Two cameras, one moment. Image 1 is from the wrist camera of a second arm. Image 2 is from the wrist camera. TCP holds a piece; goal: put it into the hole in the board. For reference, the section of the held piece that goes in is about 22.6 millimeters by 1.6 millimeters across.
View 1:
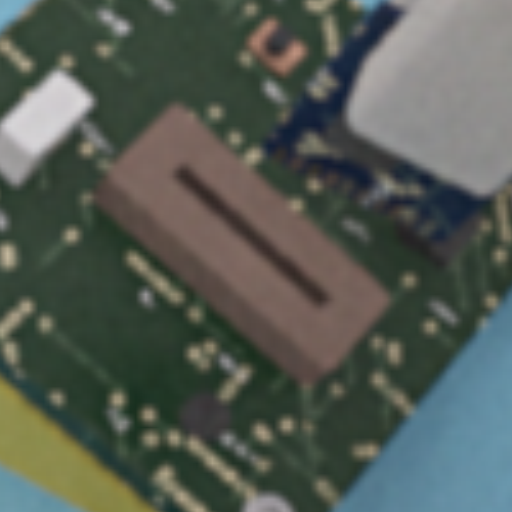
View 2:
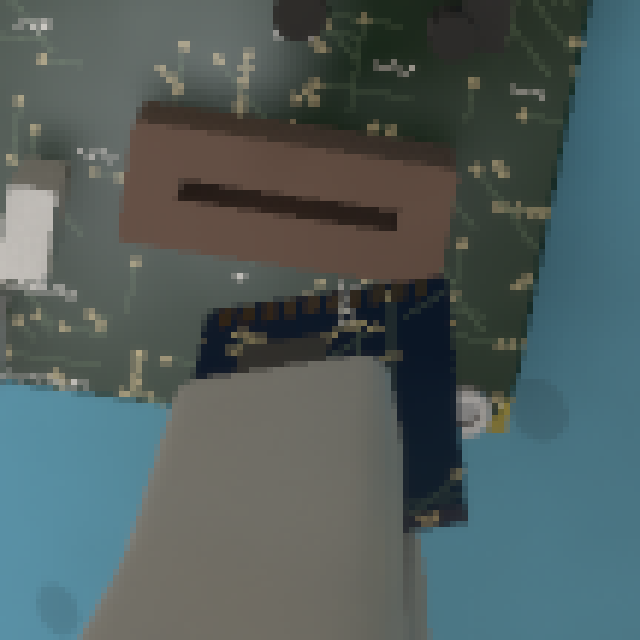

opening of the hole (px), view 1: (252, 237)
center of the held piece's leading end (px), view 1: (352, 193)
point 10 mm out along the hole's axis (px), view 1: (281, 205)
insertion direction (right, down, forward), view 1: [-0.46, 0.30, 0.84]
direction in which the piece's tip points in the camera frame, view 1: [-0.44, 0.27, 0.86]
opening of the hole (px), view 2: (287, 205)
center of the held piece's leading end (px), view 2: (328, 299)
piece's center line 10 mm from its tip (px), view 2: (324, 352)
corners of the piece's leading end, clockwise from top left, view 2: (207, 309), (447, 273), (450, 289), (210, 325)
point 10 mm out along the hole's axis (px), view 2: (282, 243)
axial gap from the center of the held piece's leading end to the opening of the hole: 22 mm
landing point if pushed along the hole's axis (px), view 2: (334, 210)
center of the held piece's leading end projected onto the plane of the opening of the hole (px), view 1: (285, 264)
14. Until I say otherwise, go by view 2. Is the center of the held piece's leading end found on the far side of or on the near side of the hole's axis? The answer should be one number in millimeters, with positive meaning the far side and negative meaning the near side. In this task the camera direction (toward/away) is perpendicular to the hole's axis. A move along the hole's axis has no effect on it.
0
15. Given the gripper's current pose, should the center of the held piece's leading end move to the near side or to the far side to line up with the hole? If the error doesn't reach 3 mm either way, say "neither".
neither
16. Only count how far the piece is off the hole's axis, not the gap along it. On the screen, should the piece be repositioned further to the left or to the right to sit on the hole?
It should be repositioned further to the left.
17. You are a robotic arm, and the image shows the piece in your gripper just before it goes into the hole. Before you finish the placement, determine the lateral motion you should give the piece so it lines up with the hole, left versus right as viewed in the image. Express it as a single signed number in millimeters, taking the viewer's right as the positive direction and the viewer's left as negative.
-5 mm
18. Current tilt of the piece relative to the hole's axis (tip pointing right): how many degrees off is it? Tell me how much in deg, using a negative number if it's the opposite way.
0
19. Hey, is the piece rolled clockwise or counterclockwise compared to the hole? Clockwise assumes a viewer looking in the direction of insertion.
counterclockwise
